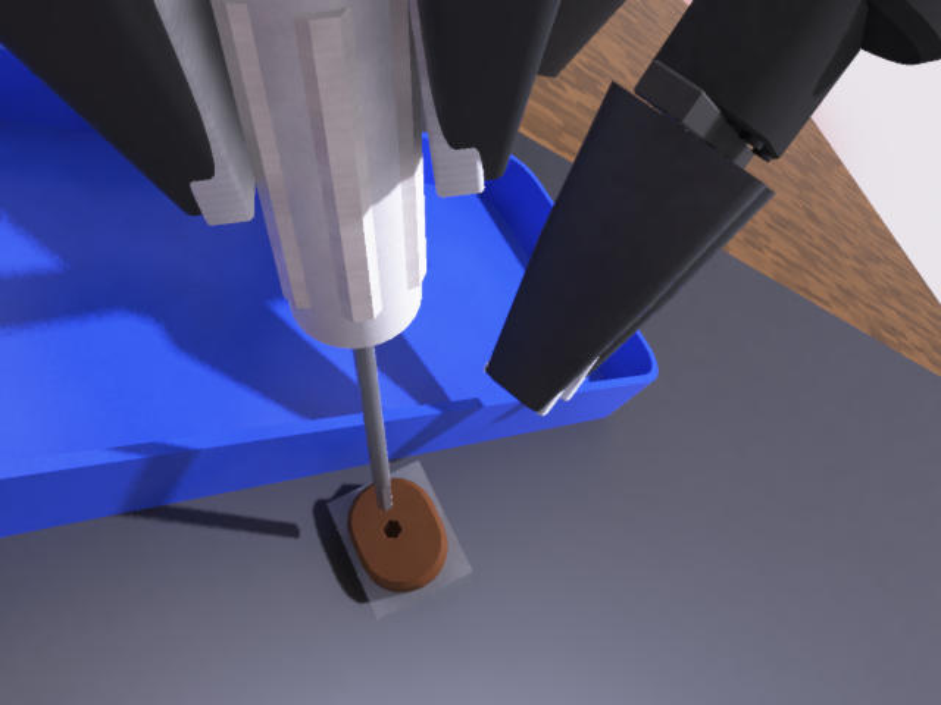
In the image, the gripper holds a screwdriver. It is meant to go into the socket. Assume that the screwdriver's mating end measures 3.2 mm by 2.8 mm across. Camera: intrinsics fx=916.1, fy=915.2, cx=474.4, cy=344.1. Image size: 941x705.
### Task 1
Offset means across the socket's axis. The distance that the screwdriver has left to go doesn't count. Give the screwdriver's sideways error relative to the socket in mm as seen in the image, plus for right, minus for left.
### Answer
-1.0 mm

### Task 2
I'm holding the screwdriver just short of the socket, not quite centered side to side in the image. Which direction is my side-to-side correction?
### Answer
Rightward.

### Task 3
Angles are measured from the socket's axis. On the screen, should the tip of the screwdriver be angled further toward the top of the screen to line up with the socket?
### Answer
Yes

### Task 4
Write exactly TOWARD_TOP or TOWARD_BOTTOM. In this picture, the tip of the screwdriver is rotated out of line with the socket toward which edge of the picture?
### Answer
TOWARD_BOTTOM

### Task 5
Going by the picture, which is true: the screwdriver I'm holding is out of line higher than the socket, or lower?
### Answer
higher

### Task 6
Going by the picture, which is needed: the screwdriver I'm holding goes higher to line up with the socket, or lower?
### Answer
lower

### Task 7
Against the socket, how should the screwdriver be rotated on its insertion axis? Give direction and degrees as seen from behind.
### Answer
Anticlockwise 20°
